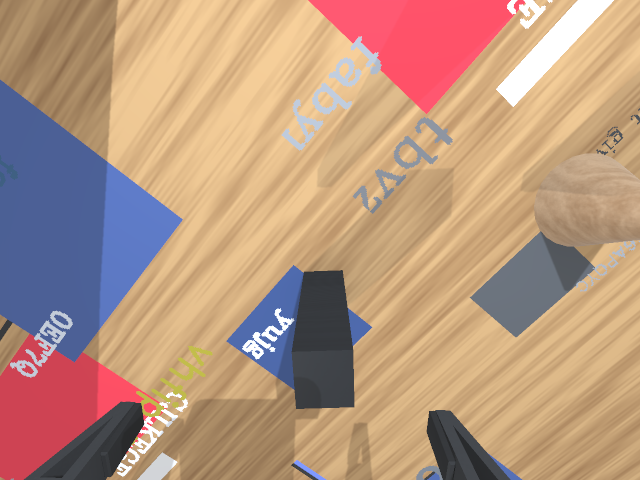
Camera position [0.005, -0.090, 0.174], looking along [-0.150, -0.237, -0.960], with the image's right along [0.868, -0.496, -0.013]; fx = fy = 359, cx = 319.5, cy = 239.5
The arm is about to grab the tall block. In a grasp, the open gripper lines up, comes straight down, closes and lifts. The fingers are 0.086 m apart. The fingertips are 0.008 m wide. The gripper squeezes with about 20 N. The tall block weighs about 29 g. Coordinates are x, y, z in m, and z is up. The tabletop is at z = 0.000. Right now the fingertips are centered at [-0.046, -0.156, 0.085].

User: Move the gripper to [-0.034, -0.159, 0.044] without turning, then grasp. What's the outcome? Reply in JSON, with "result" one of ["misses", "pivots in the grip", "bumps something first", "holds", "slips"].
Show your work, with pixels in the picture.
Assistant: Open fingertips: [220, 333] and [430, 338]
Their height above the table: 0.044 m
Way in: clear.
The fingers overlap it by 0.028 m from their tips.
Width at the pads: 0.020 m
Once gripped, the pads press on it head-on.
Weight: about 29 g
Center of mass: [324, 325], 0.001 m horizontally from the middle of where it's gripped
The pads can hold that.
Answer: {"result": "holds"}

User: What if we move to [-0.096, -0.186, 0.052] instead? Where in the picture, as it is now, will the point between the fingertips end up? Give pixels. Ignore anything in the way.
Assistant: [231, 456]
